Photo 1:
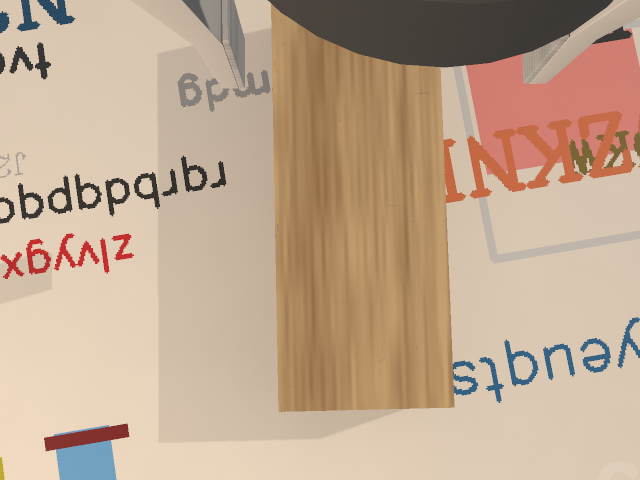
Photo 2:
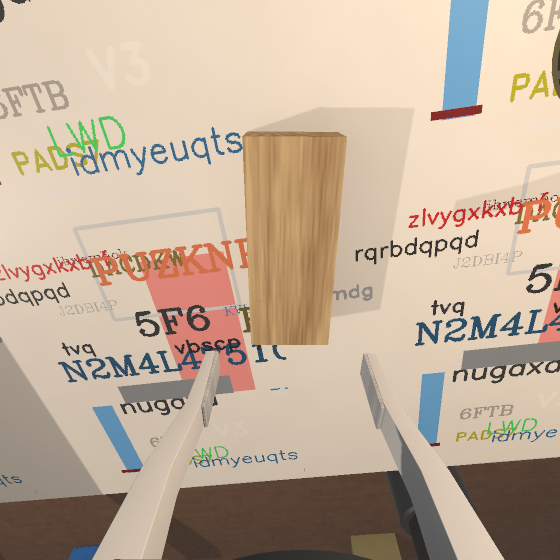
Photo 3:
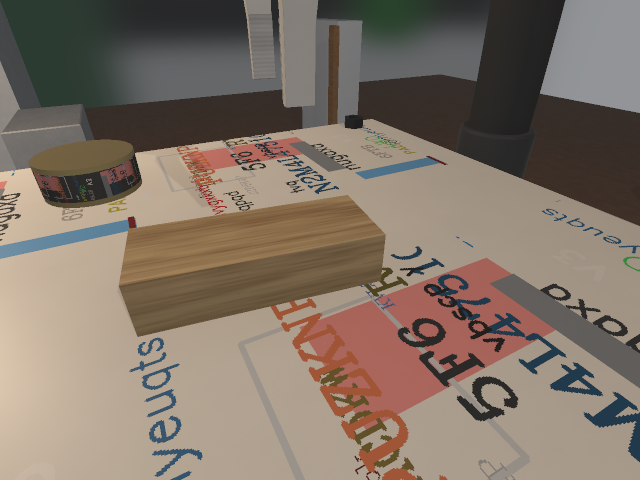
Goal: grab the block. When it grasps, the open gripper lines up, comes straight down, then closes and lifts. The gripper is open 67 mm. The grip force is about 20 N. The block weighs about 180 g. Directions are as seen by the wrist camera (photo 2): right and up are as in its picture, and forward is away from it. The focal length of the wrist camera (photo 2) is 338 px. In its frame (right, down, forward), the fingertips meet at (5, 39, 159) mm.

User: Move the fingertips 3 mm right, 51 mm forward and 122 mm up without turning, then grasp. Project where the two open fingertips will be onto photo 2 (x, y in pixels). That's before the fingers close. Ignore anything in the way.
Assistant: (239, 146) and (347, 148)

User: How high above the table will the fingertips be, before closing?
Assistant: 13 mm

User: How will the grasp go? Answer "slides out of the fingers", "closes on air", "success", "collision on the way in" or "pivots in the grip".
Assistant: success
